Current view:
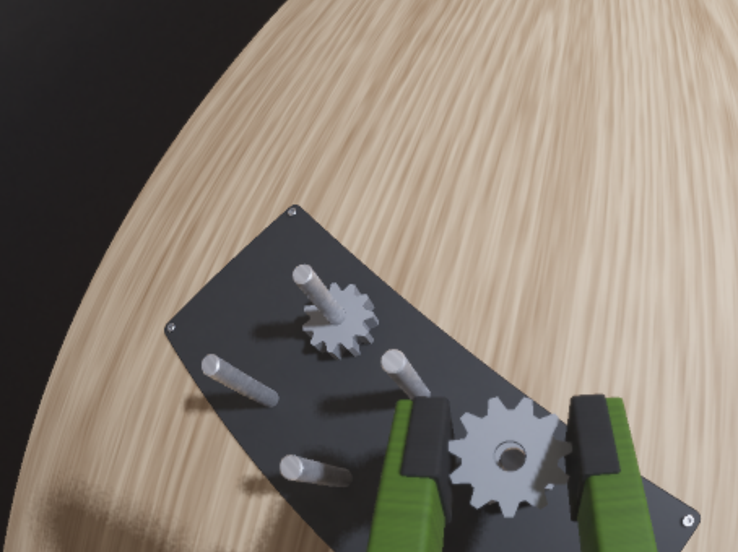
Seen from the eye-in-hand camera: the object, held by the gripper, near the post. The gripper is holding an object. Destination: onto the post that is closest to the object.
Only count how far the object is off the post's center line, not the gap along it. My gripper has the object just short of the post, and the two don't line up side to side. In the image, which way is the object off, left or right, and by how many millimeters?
Left, 1 mm
